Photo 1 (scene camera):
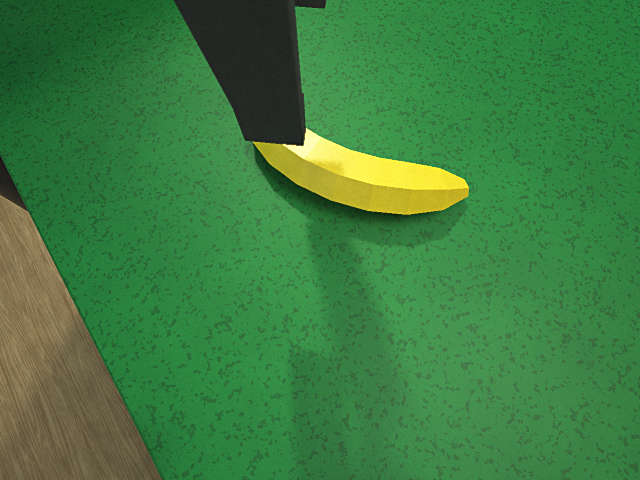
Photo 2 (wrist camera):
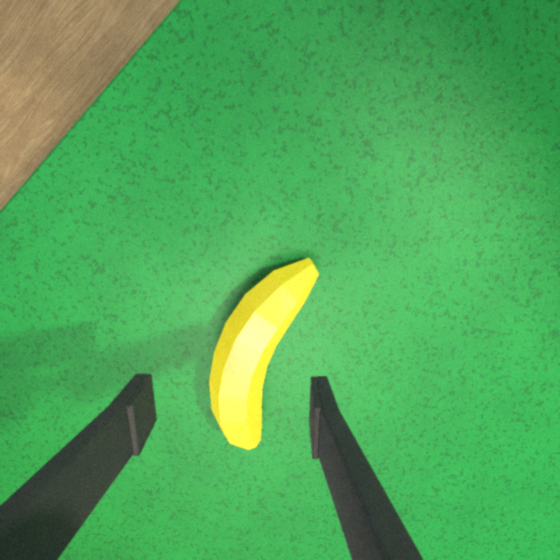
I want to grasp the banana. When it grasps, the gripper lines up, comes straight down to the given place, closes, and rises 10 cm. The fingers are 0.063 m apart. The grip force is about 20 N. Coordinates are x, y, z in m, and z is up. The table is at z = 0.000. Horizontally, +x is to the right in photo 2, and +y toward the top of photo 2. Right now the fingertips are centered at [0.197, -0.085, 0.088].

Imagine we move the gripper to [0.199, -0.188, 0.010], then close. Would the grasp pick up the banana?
No.

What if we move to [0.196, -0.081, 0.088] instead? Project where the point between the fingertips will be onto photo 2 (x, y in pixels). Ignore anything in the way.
[228, 391]

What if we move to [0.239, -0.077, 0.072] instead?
[331, 361]

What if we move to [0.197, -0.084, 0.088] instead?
[231, 397]

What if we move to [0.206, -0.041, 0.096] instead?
[249, 307]
